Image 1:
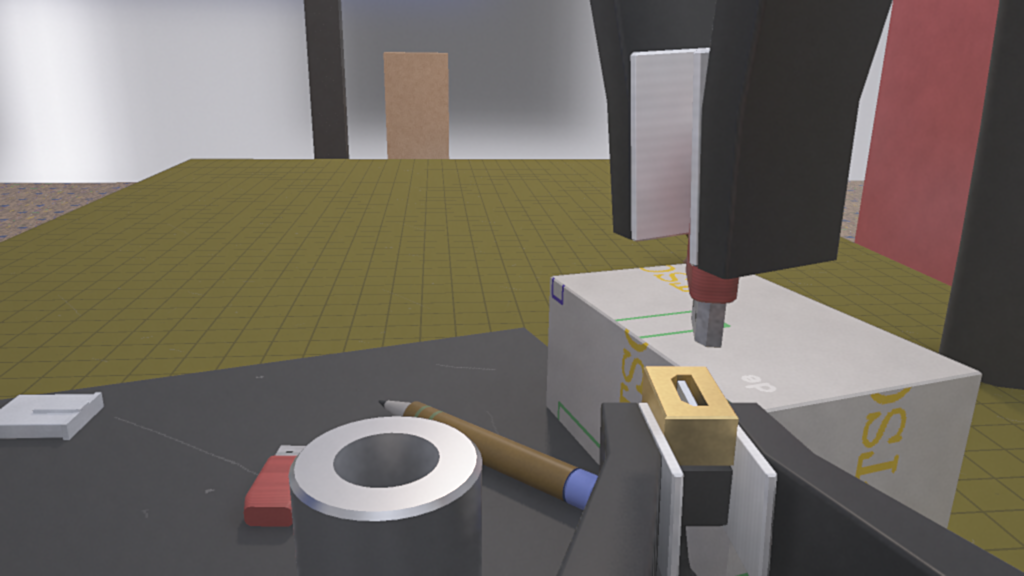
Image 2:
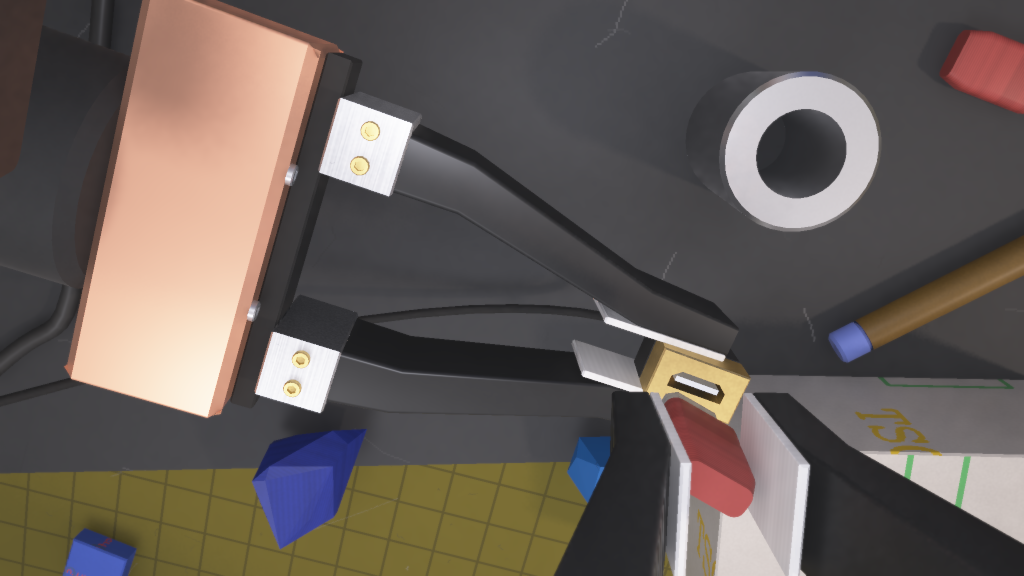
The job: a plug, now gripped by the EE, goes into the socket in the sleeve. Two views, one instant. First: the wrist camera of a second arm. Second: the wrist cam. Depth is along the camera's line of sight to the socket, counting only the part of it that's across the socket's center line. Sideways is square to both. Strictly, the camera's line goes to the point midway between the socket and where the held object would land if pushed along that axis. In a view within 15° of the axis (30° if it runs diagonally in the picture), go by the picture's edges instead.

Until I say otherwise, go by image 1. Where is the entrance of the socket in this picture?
[687, 389]
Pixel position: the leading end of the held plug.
[704, 331]
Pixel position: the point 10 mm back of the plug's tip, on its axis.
[710, 280]
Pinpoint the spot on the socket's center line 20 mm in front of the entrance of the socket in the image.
[695, 292]
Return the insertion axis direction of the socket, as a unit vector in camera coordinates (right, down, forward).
[0.00, 0.95, 0.30]
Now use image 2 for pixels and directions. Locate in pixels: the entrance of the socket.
[697, 386]
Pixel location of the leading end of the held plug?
[690, 409]
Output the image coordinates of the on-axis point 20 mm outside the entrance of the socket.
[715, 422]
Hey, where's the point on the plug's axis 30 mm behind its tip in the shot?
[709, 472]
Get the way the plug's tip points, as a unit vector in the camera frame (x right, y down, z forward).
[0.12, -0.24, 0.96]
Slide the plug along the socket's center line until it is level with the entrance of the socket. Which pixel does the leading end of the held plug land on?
[680, 386]
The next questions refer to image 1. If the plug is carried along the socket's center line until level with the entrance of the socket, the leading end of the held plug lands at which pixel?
[699, 398]
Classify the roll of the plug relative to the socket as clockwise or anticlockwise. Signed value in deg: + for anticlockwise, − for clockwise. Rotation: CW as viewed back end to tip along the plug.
-9.2
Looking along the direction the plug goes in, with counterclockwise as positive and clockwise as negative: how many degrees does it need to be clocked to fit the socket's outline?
9.2°
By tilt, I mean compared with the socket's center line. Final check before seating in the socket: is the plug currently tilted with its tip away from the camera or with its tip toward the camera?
It is tilted with its tip 4.1° away from the camera.
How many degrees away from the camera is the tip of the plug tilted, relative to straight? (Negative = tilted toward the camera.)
4.1°
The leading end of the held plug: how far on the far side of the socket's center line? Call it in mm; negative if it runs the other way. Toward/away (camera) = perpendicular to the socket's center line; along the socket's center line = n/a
-3
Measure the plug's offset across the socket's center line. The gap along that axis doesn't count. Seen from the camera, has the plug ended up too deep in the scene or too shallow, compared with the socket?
Too shallow
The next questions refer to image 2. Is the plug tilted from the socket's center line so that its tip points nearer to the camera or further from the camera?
Further
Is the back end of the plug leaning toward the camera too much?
Yes
